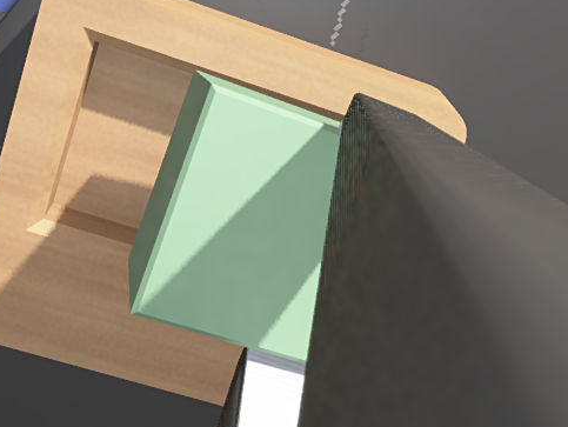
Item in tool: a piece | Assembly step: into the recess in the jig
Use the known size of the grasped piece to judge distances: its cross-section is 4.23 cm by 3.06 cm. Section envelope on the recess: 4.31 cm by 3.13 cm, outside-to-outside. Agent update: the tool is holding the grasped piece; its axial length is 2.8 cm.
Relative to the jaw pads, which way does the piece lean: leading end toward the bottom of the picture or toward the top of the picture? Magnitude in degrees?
15° down
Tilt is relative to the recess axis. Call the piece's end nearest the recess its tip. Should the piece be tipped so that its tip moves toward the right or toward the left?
Its tip should move toward the right.
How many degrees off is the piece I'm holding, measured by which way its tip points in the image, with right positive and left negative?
-8°
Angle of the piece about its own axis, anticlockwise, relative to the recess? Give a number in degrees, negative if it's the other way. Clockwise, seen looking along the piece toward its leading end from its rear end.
-2
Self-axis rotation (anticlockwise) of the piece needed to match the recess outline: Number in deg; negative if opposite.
2
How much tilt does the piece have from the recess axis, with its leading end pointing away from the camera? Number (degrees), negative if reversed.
9
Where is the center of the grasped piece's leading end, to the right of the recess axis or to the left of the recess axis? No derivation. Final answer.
Right
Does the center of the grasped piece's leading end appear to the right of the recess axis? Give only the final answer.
Yes
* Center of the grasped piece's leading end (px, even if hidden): [289, 207]
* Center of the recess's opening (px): [196, 177]
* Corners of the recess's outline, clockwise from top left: [92, 43], [353, 130], [289, 297], [40, 223]
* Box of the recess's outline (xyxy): [40, 43, 353, 297]
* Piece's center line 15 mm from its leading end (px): [308, 228]
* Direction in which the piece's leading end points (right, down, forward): [-0.21, -0.19, 0.96]
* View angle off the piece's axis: 16°
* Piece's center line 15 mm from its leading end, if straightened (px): [292, 243]
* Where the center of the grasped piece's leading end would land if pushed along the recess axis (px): [288, 192]
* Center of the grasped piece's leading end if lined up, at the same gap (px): [193, 191]
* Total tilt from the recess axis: 12°
